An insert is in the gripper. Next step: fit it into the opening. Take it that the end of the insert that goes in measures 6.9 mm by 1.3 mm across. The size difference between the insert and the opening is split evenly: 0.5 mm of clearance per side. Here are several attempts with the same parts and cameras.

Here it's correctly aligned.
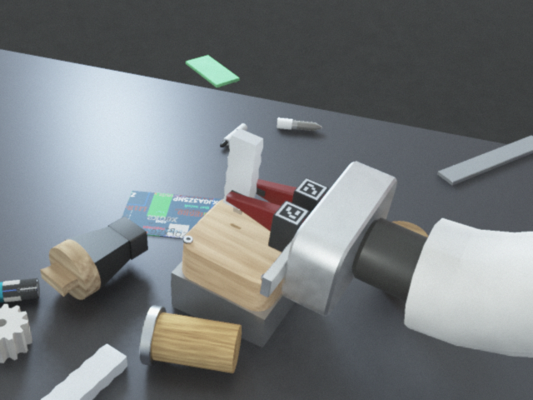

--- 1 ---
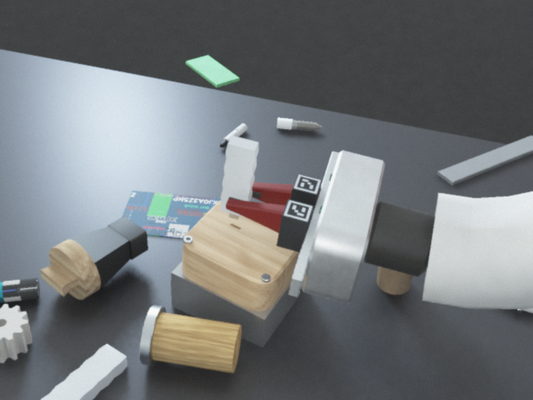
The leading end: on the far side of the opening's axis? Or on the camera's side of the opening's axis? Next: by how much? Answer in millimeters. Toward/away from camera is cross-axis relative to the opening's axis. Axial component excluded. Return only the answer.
Camera's side, 1.2 mm
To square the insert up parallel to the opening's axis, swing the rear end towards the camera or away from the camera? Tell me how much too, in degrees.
0°
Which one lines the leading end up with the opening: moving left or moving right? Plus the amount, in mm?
Right, 2.0 mm

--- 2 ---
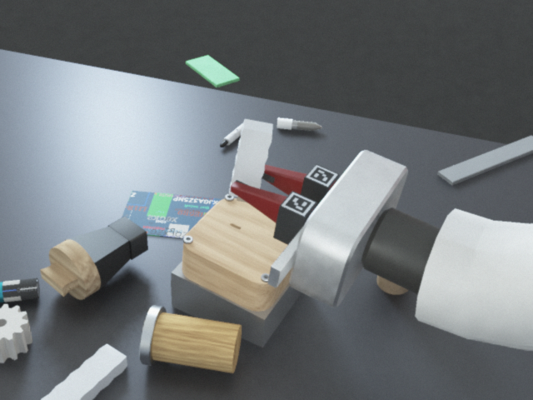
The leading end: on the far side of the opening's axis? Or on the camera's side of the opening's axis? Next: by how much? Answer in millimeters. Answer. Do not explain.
Camera's side, 3.2 mm
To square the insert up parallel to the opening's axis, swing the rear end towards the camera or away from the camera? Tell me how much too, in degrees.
Away, 3°
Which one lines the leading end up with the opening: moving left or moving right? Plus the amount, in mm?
Left, 1.8 mm

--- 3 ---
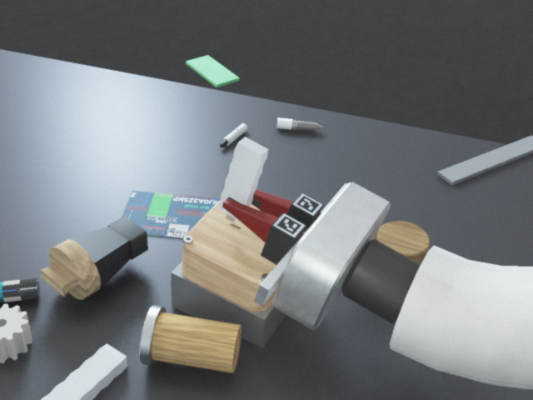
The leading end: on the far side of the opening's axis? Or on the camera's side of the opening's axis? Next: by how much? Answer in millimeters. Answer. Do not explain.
Camera's side, 1.6 mm
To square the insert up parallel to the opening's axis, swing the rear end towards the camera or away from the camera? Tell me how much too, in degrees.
Towards, 2°
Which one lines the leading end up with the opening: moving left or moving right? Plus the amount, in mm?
Right, 4.4 mm

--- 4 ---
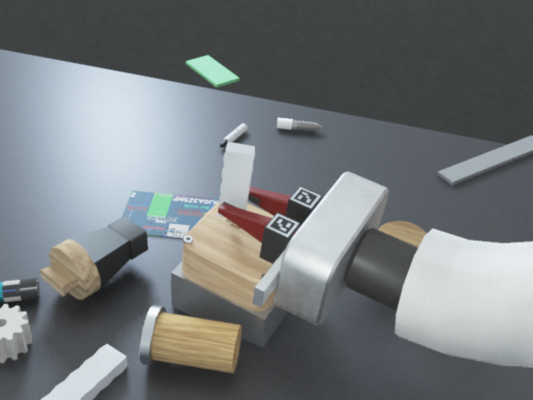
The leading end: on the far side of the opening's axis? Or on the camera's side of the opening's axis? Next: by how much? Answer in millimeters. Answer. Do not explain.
Camera's side, 0.3 mm
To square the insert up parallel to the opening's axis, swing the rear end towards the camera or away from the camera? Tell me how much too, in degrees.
0°
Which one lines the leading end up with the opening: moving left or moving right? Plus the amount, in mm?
Right, 3.4 mm

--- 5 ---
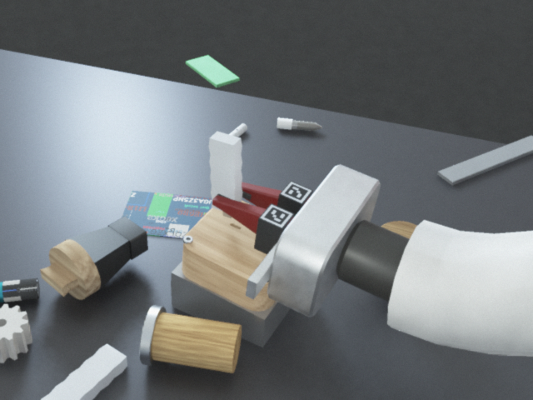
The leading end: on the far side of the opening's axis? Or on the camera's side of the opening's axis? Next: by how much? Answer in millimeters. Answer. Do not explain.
Far side, 2.7 mm
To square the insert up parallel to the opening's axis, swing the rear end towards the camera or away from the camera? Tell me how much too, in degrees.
Towards, 3°
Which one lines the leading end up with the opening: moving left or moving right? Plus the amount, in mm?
Right, 6.4 mm

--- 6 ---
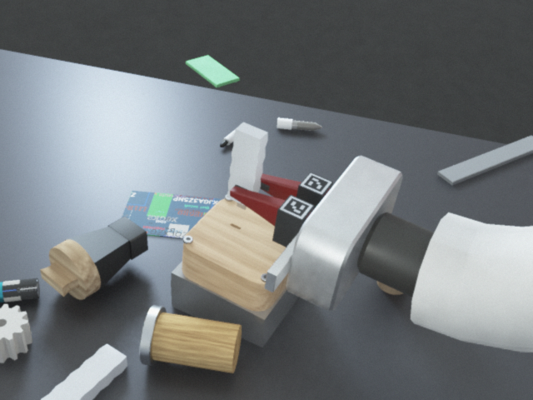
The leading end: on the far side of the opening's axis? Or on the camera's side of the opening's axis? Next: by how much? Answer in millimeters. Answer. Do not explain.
Camera's side, 1.0 mm
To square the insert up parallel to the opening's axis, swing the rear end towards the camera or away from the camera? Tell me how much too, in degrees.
0°
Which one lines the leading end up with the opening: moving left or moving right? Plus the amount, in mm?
Left, 2.1 mm

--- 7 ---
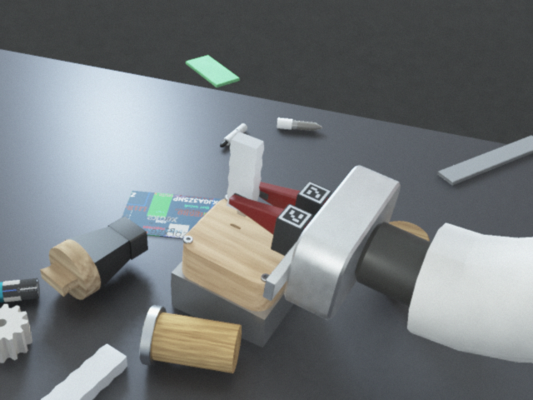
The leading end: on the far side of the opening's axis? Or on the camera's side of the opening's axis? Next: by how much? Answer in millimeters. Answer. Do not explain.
Camera's side, 1.5 mm
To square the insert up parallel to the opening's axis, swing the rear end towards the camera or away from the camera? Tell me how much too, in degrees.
Away, 1°
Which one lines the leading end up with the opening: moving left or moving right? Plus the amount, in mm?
Left, 2.9 mm
